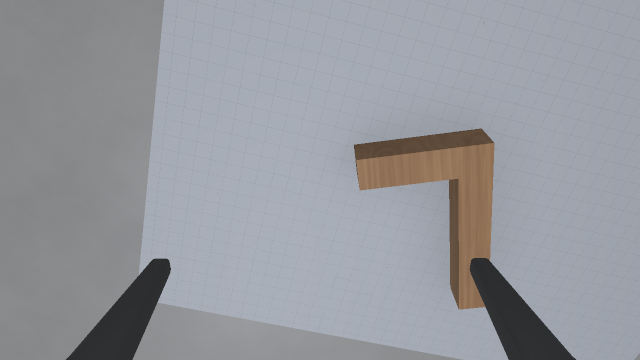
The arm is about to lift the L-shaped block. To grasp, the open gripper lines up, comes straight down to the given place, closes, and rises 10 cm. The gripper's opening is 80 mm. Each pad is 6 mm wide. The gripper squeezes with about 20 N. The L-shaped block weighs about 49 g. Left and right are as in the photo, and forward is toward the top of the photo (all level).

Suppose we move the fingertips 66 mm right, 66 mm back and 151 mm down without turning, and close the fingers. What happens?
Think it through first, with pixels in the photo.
Open fingertips: (362, 200) and (490, 200)
Their height above the table: 11 mm
Way in: clear.
The fingers overlap it by 12 mm from their tips.
Width at the pads: 20 mm
Once gripped, the pads press on it about 10° from head-on.
Weight: about 49 g
Center of mass: (449, 204), 14 mm horizontally from the middle of where it's gripped
The pads can hold that.
Answer: It's held firmly, and lifts cleanly.

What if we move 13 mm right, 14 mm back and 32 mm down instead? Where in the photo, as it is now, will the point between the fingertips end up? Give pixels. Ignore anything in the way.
(356, 240)

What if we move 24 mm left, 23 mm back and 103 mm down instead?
(271, 172)

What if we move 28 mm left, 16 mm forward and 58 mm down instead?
(242, 129)
